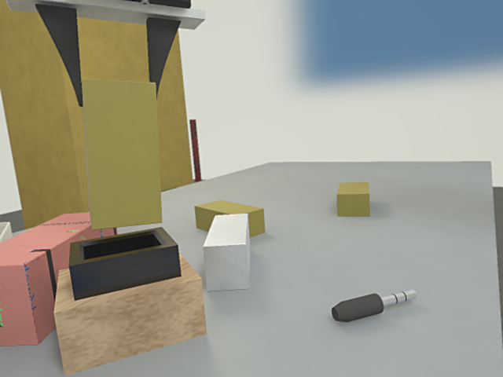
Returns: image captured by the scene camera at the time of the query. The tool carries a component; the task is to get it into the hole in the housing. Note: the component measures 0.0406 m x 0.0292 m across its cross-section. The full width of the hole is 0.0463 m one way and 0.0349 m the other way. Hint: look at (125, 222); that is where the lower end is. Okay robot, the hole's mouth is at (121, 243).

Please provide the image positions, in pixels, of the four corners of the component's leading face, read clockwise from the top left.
(90, 221), (153, 215), (162, 222), (92, 230)
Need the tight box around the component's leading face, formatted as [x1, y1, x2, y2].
[90, 215, 162, 230]
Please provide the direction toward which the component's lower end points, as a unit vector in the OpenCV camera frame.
[0.02, 0.99, 0.11]
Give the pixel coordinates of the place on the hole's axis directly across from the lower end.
(118, 222)
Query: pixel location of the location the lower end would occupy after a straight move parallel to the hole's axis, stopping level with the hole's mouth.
(128, 243)
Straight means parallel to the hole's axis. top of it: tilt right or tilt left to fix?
left
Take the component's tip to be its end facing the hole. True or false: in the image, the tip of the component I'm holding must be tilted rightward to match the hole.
True
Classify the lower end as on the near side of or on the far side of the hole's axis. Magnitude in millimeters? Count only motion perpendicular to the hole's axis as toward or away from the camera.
Unclear from this view: somewhere between 6.0 mm to the near side and 5.0 mm to the far side. I'd look again from closer, or from another side.
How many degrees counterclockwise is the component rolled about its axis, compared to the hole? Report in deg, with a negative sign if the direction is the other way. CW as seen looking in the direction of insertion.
+1
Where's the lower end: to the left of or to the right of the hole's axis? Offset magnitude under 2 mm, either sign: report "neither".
right
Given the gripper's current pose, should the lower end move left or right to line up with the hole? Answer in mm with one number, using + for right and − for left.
-4.0
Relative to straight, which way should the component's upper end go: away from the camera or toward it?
Its upper end should go toward the camera.
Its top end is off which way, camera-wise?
Away from the camera.
